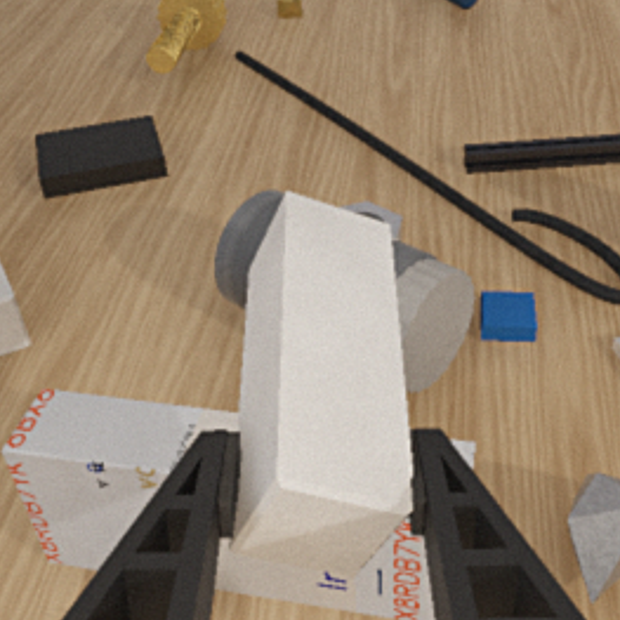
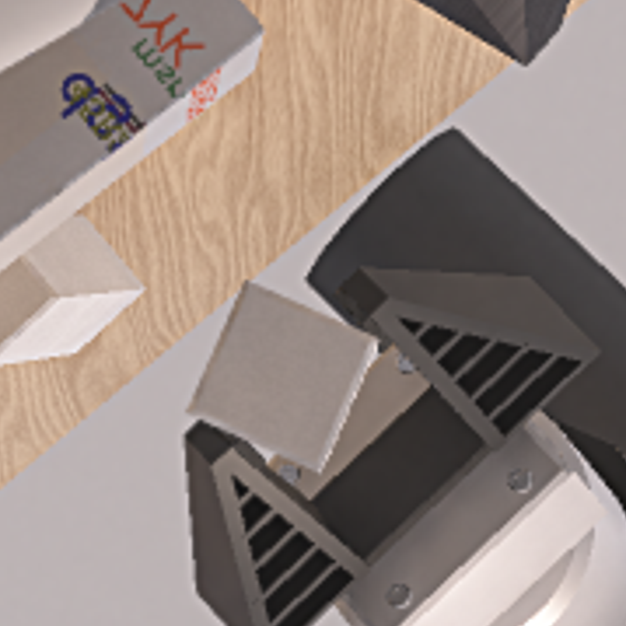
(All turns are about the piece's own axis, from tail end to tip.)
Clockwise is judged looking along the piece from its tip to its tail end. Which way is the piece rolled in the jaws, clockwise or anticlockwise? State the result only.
Anticlockwise

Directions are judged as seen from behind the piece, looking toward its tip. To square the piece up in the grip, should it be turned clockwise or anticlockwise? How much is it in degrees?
Anticlockwise, 23 deg

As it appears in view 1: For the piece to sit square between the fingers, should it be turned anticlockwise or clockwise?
Anticlockwise
